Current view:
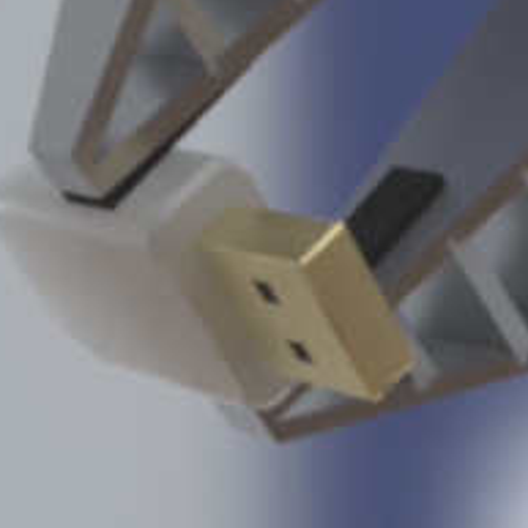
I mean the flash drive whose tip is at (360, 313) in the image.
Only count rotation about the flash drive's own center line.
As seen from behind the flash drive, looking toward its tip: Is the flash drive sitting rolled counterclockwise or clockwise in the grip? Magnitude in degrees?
Counterclockwise, 5 deg
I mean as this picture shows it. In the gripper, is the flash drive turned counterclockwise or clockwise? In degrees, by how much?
Clockwise, 5 deg
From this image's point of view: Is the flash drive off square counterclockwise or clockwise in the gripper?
Clockwise
